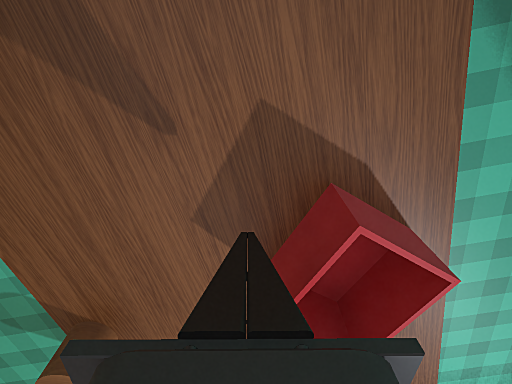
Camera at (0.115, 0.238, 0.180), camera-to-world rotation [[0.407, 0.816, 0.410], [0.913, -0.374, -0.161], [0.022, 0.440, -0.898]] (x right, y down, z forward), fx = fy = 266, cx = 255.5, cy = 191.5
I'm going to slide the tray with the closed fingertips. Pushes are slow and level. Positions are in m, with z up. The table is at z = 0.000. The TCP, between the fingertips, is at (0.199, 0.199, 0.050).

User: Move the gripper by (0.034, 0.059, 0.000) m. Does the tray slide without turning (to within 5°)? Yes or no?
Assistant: No

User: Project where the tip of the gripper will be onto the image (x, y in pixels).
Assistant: (358, 244)
